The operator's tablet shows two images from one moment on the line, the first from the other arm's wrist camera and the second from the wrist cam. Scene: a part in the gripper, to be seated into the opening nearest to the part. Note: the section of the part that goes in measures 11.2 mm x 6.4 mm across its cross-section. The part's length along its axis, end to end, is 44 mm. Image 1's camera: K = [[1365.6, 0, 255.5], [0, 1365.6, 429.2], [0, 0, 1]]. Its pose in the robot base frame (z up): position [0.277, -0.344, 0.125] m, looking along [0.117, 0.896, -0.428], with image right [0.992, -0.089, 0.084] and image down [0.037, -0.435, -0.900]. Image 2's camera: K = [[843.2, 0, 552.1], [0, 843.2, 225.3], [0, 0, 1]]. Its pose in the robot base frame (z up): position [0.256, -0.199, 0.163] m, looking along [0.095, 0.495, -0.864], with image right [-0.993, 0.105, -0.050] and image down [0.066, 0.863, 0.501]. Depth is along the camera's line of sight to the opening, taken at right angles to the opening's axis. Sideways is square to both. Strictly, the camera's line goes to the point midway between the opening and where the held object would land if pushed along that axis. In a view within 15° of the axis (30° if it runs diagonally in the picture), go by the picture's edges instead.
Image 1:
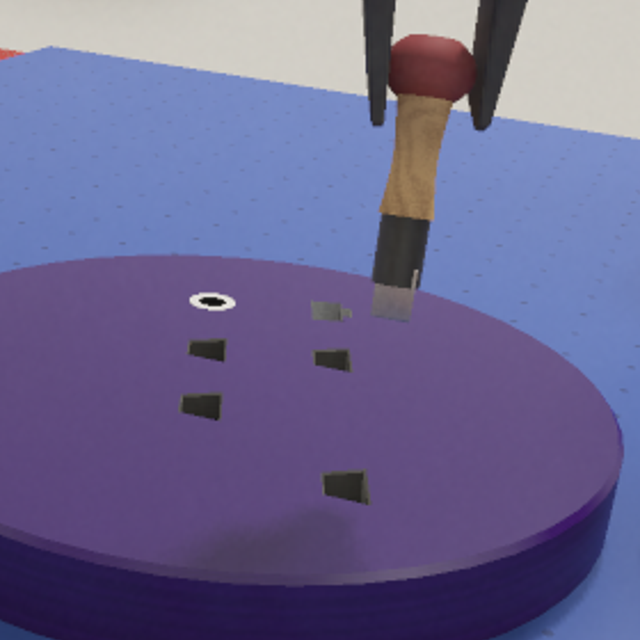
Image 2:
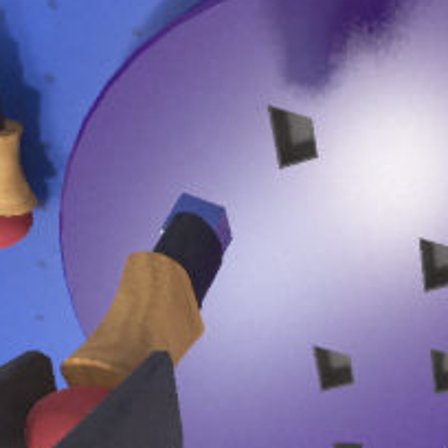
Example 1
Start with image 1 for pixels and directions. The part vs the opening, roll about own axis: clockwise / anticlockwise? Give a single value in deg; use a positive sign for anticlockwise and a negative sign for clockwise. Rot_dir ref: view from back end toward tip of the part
-7
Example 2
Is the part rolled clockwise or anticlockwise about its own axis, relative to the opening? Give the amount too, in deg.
7° clockwise
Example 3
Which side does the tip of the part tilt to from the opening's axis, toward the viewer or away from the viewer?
toward
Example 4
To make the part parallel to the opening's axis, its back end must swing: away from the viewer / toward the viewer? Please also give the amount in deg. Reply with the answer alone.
15° toward
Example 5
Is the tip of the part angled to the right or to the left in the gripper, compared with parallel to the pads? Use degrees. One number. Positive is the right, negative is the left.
-6
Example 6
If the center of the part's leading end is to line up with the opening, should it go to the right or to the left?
left
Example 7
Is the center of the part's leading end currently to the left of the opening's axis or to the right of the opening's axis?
right
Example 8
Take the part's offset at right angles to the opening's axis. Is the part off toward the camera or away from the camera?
away from the camera
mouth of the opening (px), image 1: [345, 484]
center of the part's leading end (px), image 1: [390, 317]
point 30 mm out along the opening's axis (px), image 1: [365, 322]
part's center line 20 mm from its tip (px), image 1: [409, 194]
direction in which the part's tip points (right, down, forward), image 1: [-0.14, 0.97, 0.18]
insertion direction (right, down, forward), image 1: [-0.08, 0.90, 0.43]
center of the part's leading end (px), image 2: [210, 219]
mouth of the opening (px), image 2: [294, 137]
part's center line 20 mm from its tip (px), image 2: [156, 316]
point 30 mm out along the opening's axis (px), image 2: [235, 214]
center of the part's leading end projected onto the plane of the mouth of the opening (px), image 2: [274, 139]
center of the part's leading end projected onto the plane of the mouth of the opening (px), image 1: [367, 485]
